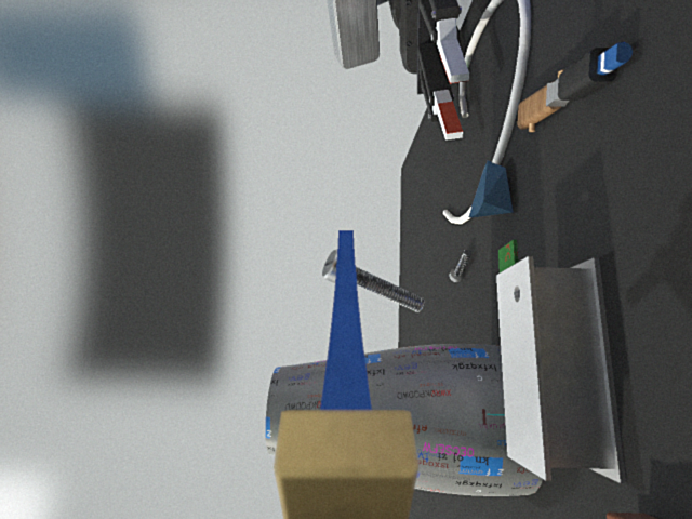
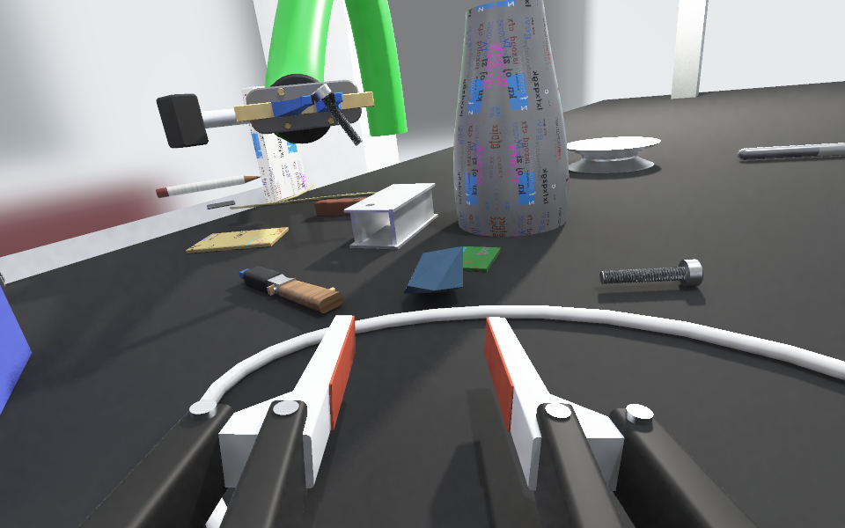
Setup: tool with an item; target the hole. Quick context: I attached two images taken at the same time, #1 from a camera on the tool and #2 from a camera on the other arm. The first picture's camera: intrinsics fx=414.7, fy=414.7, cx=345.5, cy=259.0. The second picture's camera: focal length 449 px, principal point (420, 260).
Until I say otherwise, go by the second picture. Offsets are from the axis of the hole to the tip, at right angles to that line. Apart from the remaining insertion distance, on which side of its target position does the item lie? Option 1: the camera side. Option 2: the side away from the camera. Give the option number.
2
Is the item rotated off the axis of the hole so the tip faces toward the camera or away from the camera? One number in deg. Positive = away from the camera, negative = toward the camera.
5
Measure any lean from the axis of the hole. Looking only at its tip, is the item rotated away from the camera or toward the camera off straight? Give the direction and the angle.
Away from the camera, 5°
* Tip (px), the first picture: (420, 305)
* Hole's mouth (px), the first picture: (516, 293)
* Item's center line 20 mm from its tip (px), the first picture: (375, 284)
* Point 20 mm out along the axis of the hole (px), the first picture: (464, 292)
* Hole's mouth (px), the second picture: (370, 204)
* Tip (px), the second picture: (359, 143)
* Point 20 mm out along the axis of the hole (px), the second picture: (365, 173)
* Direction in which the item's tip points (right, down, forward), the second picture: [0.57, 0.71, 0.42]
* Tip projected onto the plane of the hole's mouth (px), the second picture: (367, 202)
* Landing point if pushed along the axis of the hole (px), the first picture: (522, 307)
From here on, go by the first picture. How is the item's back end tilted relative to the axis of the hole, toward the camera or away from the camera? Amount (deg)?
22° toward
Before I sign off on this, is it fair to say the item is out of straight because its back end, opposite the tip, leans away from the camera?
No
